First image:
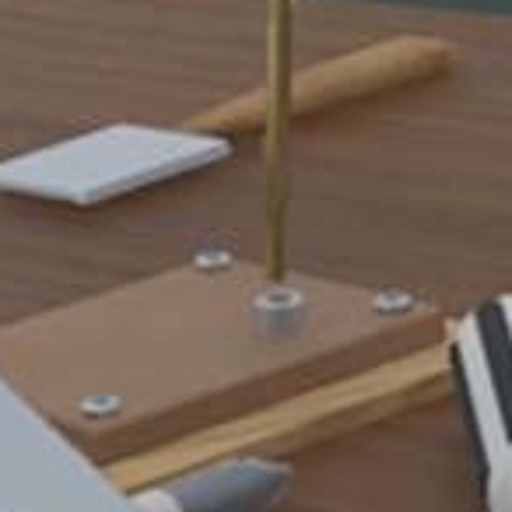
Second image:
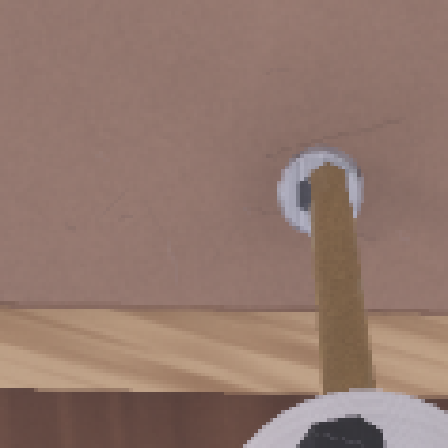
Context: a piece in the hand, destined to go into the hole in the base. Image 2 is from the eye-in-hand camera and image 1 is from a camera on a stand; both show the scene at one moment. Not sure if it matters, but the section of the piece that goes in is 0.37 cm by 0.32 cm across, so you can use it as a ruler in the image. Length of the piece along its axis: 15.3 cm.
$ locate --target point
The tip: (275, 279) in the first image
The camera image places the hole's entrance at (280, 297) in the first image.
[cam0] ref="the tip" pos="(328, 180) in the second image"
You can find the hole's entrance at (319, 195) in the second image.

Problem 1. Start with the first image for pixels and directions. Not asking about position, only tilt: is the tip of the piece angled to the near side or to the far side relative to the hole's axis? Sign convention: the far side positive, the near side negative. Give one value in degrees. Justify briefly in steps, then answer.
If it were straight, the piece would be seen about 73° from end-on
It's seen about 71° from end-on
Its back end leans 73 - 71 = 2° to the near side, so its tip points to the far side
Answer: +2
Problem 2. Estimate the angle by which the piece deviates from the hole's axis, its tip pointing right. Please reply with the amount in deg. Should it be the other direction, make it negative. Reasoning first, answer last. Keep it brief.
Tip at (275, 279)
30 mm back along its center line: (278, 95)
If it were straight, that would be at (254, 94)
The difference has a component of 23.6 px right
At about 6.51 px/mm, that's 23.6 / 6.51 = 3.6 mm
Its back end leans asin(3.6 / 30) = 7° that way, so its tip points left
Answer: -7
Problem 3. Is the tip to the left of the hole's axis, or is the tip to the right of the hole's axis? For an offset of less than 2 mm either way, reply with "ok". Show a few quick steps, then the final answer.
Tip at (275, 279), hole at (280, 297)
Gap along the axis ≈ 2.5 mm
Pushed straight in, it lands at (276, 294)
Its miss has a component of 2.9 px left
Scale that way ≈ 6.45 px/mm
Offset = 2.9 / 6.45 = 0.4 mm
Answer: ok
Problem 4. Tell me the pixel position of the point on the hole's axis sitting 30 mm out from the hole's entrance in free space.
(259, 112)
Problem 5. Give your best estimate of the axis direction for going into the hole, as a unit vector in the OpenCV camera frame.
[0.13, 0.98, 0.14]
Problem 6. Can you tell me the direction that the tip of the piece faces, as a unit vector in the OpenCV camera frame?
[0.02, 0.98, 0.20]
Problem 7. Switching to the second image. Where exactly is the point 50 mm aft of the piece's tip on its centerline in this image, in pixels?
(346, 360)
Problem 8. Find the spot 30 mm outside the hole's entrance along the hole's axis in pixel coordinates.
(305, 250)
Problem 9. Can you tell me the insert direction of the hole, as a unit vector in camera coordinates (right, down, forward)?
[0.06, -0.27, 0.96]
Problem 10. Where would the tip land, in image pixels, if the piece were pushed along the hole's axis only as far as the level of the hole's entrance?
(329, 177)
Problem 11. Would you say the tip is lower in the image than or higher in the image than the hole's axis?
higher
